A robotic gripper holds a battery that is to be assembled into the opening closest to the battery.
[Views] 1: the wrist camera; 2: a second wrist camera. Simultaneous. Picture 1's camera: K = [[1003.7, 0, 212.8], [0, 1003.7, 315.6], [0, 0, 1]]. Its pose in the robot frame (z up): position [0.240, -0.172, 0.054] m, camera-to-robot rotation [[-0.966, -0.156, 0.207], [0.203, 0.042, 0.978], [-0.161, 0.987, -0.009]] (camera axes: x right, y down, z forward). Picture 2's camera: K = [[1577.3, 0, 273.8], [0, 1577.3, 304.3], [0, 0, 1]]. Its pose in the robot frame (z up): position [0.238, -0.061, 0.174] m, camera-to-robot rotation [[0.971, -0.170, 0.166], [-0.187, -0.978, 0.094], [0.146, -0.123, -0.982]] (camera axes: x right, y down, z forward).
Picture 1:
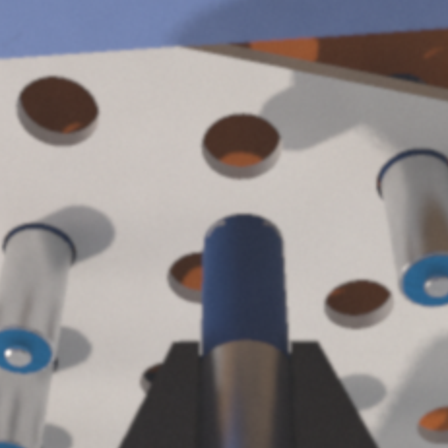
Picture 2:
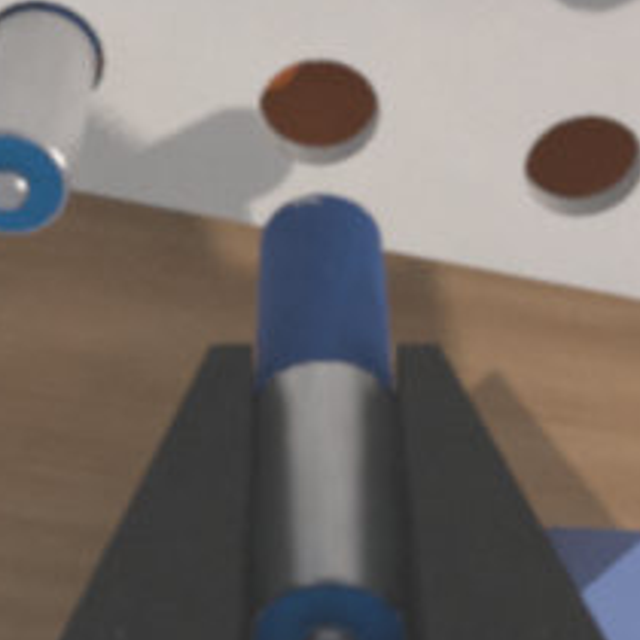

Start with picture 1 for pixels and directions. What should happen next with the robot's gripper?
It's lined up and straight, so slide it straight in.
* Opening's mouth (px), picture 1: (241, 147)
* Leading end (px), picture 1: (243, 242)
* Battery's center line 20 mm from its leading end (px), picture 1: (245, 354)
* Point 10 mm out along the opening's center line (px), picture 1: (242, 189)
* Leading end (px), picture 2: (321, 242)
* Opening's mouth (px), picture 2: (318, 113)
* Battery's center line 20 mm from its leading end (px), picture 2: (324, 393)
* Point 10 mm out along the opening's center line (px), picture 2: (319, 168)
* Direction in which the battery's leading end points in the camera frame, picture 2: [0.01, -0.60, 0.80]
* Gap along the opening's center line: 21.4 mm
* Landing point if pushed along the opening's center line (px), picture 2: (318, 115)
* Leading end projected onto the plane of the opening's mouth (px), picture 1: (241, 146)
